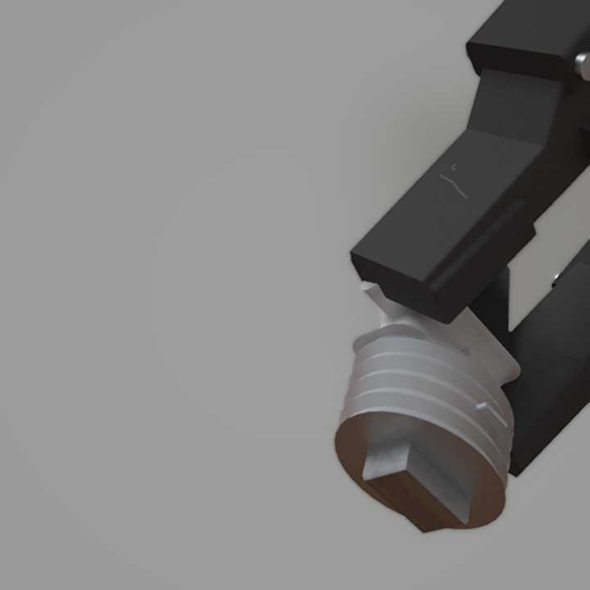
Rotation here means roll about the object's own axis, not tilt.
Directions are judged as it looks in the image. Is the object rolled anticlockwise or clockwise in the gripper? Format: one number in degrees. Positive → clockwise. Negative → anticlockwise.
-15.7
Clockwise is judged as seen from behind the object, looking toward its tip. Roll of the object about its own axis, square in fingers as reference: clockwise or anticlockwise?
Clockwise
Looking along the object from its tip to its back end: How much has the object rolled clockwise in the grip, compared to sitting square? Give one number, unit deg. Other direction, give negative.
-15.7
